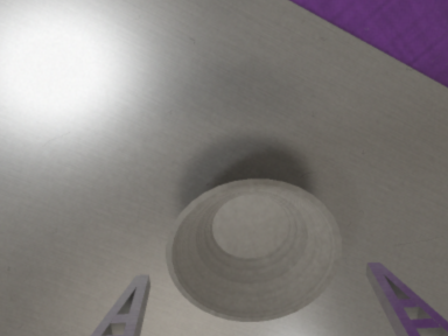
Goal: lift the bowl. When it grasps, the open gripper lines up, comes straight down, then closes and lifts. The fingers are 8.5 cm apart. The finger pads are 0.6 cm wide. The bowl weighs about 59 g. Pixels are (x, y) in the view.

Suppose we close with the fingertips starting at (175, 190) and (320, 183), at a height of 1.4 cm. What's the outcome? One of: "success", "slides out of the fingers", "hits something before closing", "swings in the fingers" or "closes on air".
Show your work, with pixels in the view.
Way in: clear.
The fingers overlap it by 1.8 cm from their tips.
They meet a corner or a slope.
That's too steep for friction to hold.
Answer: slides out of the fingers
